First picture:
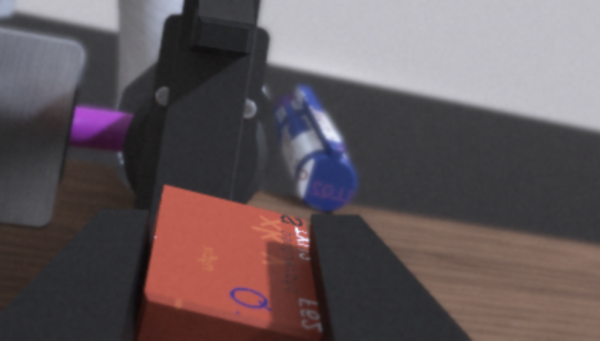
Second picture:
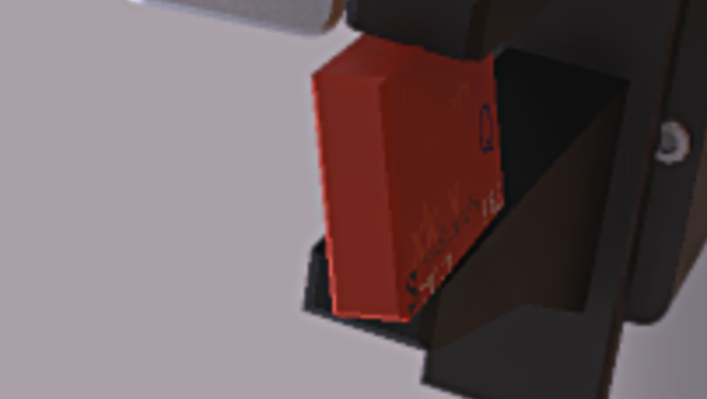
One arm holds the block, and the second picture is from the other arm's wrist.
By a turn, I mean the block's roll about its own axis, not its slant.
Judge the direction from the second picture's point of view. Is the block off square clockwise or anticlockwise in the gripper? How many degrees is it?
14 deg anticlockwise
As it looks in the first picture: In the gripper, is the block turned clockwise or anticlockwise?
clockwise
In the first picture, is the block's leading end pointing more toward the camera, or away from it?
away
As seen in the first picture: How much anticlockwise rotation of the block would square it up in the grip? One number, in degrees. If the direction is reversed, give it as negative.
14
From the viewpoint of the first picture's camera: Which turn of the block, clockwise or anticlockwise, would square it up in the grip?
anticlockwise
